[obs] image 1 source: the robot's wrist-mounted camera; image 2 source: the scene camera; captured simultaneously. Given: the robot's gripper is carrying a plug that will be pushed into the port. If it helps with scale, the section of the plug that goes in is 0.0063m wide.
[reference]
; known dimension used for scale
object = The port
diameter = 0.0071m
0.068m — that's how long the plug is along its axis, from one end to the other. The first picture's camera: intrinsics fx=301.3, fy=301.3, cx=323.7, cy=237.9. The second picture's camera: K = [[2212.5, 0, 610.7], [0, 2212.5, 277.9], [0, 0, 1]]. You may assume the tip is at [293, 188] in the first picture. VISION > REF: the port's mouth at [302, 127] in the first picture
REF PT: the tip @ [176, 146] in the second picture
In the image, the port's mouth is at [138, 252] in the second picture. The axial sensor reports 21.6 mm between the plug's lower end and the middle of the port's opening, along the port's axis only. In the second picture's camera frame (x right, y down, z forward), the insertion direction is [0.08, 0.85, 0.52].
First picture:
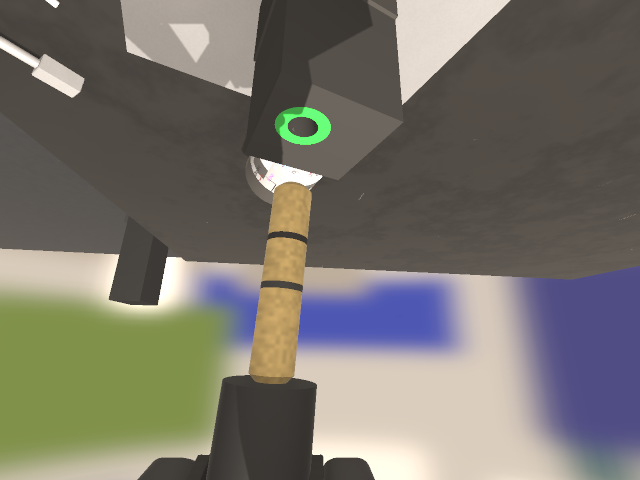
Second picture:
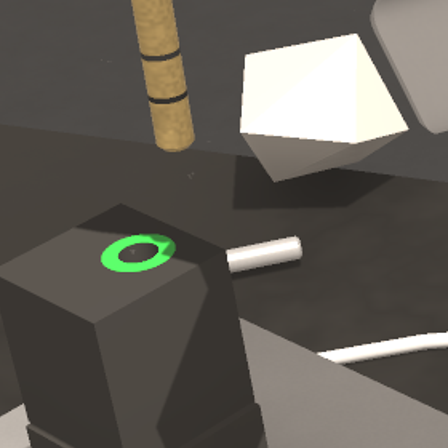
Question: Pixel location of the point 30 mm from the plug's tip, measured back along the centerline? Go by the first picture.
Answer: [270, 381]

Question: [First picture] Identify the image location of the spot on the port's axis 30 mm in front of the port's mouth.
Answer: [296, 253]

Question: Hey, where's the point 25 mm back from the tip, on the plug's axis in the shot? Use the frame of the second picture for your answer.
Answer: [152, 5]

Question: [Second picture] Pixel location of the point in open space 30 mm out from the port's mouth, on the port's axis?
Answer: [104, 97]

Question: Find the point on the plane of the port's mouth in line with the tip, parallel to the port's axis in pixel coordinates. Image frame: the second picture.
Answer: [198, 257]

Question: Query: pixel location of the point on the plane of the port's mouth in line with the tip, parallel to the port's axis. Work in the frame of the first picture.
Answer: [299, 88]

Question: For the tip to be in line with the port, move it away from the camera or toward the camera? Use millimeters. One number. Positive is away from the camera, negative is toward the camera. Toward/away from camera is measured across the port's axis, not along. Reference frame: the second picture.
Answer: 5.7

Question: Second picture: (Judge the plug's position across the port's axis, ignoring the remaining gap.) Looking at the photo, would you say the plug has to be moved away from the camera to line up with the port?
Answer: Yes

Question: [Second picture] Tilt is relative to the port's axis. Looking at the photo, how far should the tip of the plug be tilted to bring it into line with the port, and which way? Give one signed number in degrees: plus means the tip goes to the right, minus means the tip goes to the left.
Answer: 2°

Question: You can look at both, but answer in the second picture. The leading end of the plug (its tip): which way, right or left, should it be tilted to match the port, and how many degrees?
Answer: Right, 2°

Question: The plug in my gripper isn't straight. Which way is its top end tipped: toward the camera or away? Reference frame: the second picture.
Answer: Away from the camera.

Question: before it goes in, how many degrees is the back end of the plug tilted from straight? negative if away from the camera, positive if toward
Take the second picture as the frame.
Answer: -3°

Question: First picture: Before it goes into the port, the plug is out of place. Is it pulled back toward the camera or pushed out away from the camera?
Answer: Pulled back
